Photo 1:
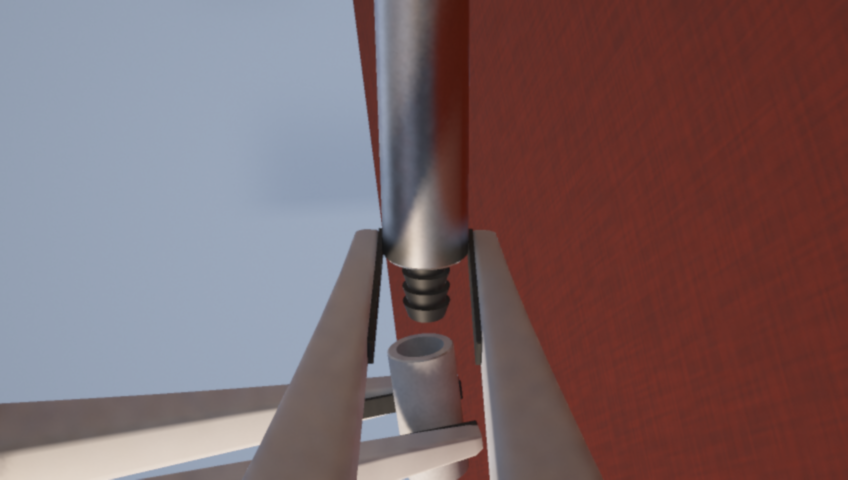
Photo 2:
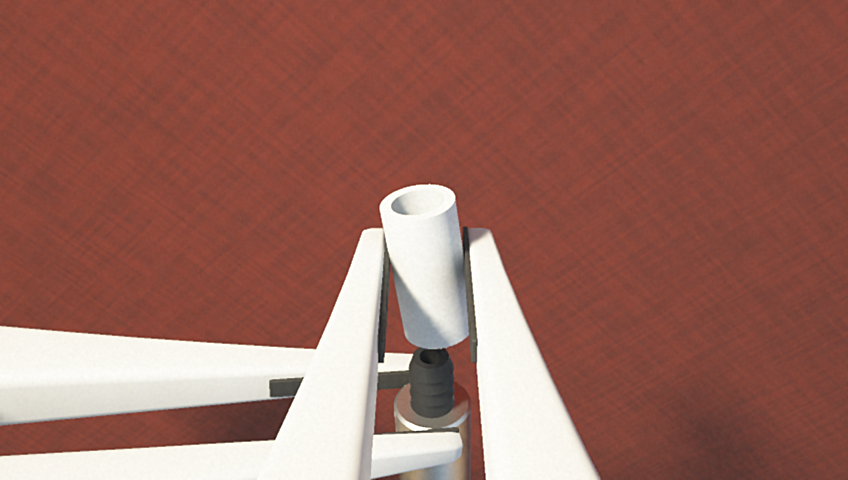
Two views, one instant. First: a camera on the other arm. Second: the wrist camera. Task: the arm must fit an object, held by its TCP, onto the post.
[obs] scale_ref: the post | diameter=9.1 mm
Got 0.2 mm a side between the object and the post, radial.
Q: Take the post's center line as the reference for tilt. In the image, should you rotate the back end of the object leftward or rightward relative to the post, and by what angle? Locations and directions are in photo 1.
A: Leftward, 7°
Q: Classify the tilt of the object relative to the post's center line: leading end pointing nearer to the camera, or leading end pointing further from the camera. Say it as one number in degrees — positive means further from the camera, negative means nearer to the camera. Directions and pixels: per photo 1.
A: 6
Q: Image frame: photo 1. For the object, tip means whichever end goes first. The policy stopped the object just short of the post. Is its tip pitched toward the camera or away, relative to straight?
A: Its tip is pitched away from the camera.
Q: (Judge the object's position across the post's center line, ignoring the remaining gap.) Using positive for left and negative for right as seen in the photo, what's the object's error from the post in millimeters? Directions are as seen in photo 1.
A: +1.4 mm
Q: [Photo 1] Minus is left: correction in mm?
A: 1.4 mm
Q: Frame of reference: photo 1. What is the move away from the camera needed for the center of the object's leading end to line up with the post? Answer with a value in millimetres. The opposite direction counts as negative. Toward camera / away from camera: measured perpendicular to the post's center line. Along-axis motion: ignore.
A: -1.6
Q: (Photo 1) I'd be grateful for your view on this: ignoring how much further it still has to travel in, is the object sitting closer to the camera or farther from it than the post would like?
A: farther
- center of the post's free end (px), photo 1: (426,313)
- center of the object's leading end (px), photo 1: (420,346)
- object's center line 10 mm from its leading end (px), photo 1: (426,391)
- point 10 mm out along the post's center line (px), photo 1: (427,359)
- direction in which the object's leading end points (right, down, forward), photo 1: [-0.13, -0.95, -0.29]
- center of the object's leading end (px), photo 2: (439,328)
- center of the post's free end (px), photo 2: (430,356)
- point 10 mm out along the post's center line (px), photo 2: (429,317)
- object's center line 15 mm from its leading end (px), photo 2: (427,261)
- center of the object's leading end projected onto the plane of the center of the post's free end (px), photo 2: (440,359)
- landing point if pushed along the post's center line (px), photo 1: (419,310)
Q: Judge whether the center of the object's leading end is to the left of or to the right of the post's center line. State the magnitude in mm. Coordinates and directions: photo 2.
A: 1.8 mm right
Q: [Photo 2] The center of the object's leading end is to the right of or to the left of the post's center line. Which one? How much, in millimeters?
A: 1.8 mm right
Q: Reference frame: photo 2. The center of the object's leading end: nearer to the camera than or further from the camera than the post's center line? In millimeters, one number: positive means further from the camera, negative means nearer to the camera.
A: -1.1
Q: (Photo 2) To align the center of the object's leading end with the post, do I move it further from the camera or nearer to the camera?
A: further
